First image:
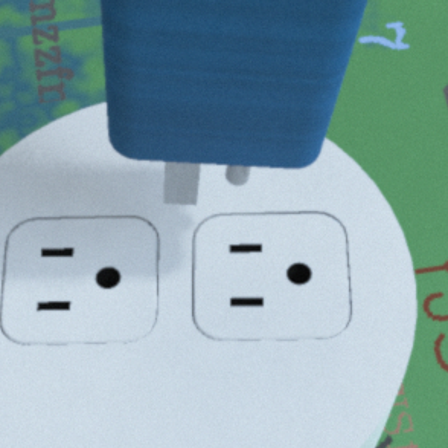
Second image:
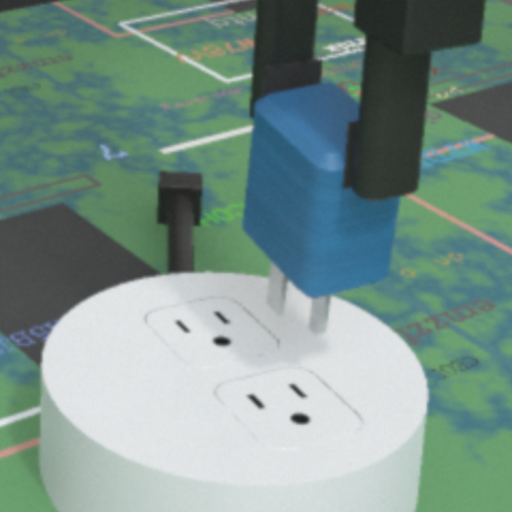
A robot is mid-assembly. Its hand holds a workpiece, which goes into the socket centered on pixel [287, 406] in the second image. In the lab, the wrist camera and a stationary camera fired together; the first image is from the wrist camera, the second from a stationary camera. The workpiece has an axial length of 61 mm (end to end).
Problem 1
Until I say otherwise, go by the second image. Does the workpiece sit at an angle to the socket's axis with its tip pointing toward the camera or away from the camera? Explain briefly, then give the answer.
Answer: If it were straight, the workpiece would be seen about 60° from end-on
It's seen about 53° from end-on
Its top leans 60 - 53 = 7° toward the camera, so its tip points away from the camera
Answer: Away
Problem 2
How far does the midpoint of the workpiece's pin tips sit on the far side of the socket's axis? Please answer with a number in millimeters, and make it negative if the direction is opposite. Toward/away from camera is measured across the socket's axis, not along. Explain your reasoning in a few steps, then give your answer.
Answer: The second image: tip at [305, 316], socket at [287, 406]
The first image: tip at [206, 175], socket at [270, 274]
Let g be the gap along the axis, d the offset away from the second image's camera, and s the offset to the right in the second image
s ≈ 2.7 mm
In the second image it looks 23.4 mm out along the axis: 0.84 g + 0.54 d = 23.4
In the first image it looks -13.0 mm across the axis (right is positive): -0.85 d + 0.53 s = -13.0
Solving: g = 16.9 mm, d = 17.0 mm
Answer: 17.0
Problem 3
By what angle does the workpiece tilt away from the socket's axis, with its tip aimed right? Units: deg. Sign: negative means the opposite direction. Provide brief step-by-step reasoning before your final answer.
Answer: Tip at [305, 316]
50 mm back along its center line: [326, 154]
If it were straight, that would be at [318, 142]
The difference has a component of 8.1 px right
At about 4.0 px/mm, that's 8.1 / 4.0 = 2.0 mm
Its top leans asin(2.0 / 50) = 2° that way, so its tip points left
Answer: -2
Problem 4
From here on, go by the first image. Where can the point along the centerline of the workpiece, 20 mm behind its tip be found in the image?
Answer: [215, 103]
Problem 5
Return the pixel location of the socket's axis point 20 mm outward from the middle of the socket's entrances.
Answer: [272, 216]
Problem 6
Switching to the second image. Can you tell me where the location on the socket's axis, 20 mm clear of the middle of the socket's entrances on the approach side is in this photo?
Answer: [293, 337]
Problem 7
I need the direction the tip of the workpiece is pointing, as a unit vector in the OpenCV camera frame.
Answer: [-0.04, 0.91, 0.40]
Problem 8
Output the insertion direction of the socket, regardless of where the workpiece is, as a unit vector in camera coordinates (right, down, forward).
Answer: [-0.03, 0.96, 0.28]
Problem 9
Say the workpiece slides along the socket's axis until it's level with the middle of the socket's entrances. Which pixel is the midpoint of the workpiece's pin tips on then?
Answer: [301, 372]
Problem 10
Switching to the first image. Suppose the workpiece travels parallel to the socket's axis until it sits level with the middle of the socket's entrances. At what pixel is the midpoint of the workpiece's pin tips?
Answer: [211, 226]
